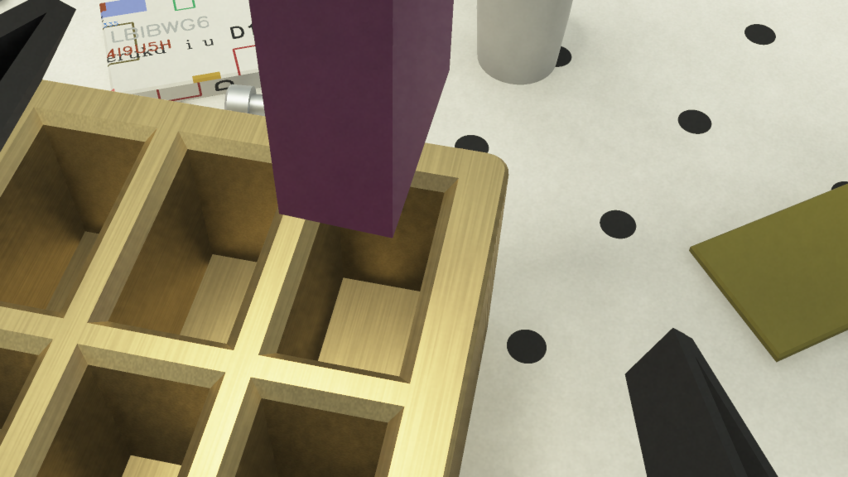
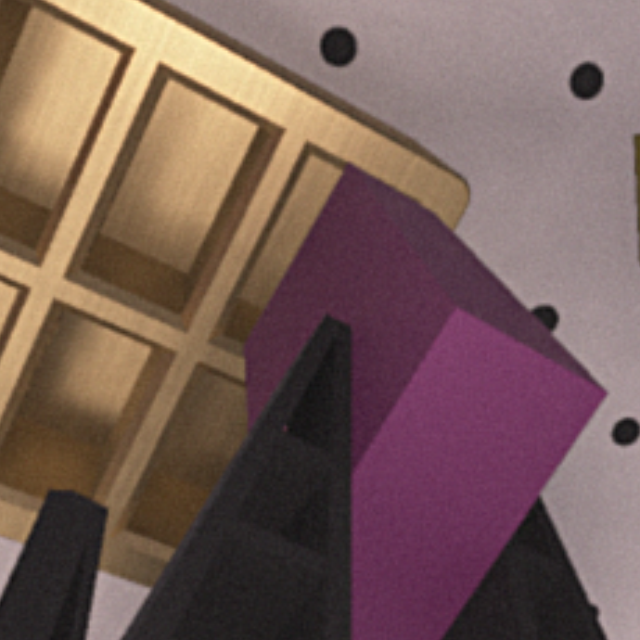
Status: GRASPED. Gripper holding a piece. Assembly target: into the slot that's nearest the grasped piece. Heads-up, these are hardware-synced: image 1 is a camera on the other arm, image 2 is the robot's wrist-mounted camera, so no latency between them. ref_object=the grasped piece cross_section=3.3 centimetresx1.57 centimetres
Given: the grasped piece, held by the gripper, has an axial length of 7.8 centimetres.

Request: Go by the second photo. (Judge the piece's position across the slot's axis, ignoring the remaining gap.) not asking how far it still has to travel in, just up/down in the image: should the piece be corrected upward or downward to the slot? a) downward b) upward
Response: a

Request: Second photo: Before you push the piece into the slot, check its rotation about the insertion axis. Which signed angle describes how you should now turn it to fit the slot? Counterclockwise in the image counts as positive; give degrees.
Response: +2.7°

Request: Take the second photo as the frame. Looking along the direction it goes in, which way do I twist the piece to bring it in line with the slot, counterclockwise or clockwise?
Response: Twist it 2.7° counterclockwise.

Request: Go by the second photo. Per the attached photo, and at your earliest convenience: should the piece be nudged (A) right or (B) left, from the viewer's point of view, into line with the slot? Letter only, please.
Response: B

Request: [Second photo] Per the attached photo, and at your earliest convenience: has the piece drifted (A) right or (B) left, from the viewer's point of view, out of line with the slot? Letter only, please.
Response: A
